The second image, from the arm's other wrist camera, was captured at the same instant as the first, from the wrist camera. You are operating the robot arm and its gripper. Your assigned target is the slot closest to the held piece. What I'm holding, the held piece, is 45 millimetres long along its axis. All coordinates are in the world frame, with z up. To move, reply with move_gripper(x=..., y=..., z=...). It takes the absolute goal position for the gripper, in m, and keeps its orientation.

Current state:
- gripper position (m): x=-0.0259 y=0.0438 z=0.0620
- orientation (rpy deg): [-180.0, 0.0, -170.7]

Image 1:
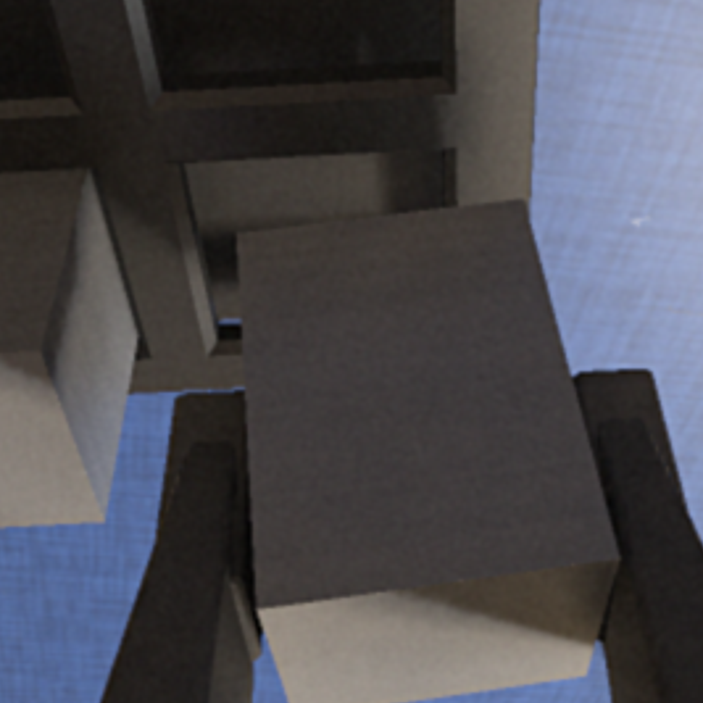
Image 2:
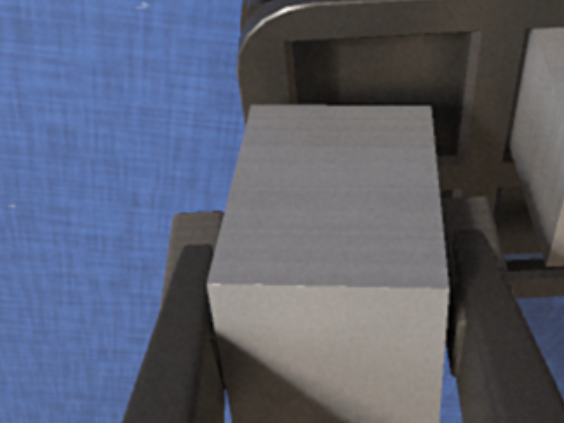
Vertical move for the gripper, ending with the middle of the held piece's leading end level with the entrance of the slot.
move_gripper(x=-0.0259, y=0.0438, z=0.0484)
